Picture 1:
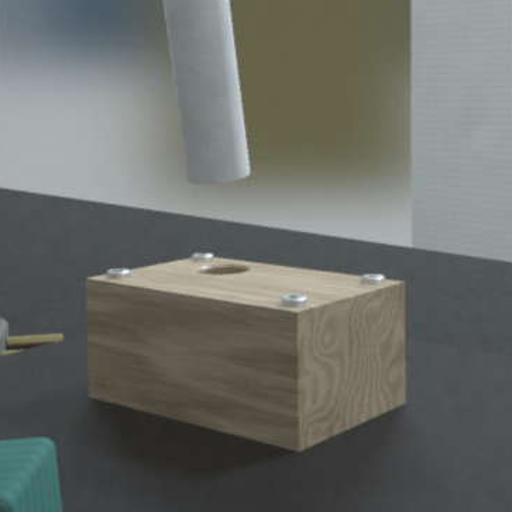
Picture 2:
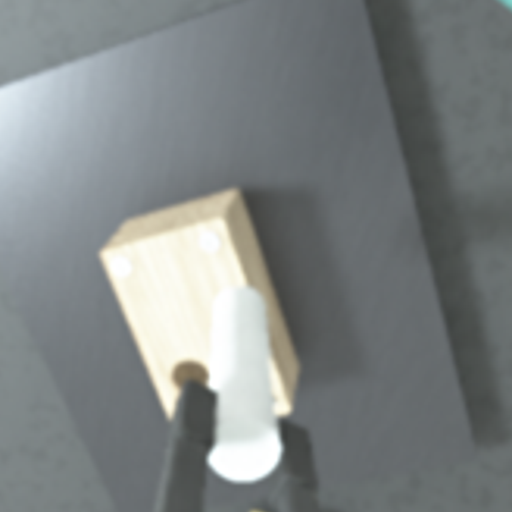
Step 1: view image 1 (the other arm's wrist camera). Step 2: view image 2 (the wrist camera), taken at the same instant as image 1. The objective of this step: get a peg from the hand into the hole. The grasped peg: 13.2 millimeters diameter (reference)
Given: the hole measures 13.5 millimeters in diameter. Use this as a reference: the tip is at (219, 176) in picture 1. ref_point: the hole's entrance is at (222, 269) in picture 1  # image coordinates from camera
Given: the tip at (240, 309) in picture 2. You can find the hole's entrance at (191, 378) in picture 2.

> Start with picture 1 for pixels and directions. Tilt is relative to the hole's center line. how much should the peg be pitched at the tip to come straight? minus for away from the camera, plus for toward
+8°

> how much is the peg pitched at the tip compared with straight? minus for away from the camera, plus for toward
-8°

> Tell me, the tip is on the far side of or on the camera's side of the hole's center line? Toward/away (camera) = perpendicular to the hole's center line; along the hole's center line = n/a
camera's side

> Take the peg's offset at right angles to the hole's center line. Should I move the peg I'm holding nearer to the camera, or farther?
I should move it farther.
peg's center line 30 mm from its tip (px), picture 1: (200, 36)
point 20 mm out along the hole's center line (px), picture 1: (220, 192)
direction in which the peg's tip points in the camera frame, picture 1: [0.09, 0.97, 0.22]
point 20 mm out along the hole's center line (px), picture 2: (177, 411)
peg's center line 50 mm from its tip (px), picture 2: (242, 393)
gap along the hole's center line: 28.0 mm
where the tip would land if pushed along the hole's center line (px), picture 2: (254, 269)
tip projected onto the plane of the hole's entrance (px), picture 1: (221, 305)

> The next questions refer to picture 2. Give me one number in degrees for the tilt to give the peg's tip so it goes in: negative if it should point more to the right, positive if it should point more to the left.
-7°

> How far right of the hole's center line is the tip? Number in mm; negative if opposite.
5.9

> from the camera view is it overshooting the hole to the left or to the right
to the right
